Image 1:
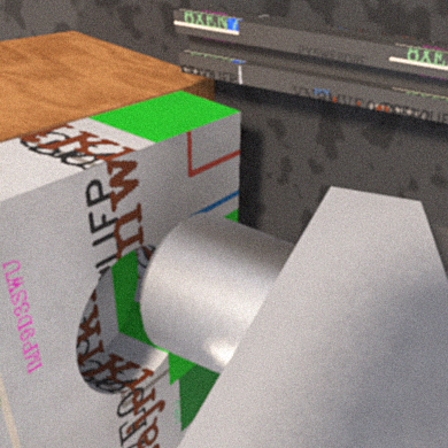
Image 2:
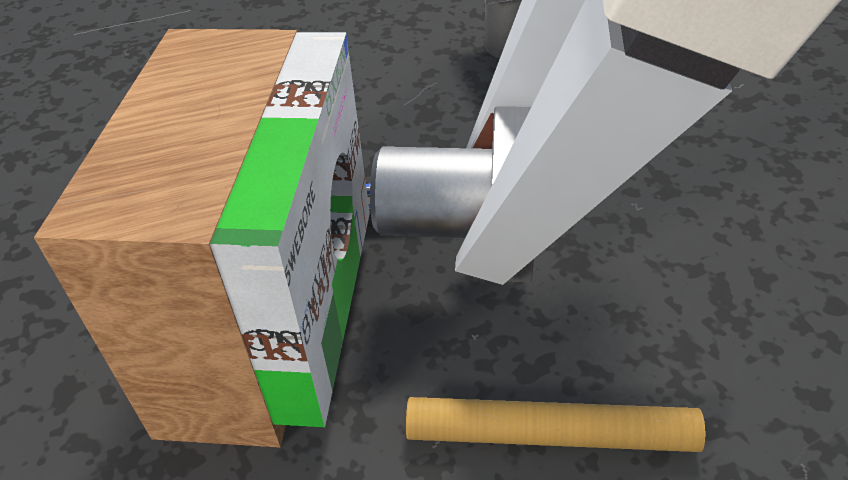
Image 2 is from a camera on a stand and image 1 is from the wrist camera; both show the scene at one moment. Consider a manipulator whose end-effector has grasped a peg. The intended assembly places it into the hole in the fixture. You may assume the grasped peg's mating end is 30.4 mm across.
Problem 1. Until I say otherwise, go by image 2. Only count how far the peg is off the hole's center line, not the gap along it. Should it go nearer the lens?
Yes

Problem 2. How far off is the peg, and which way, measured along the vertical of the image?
6 mm toward the top
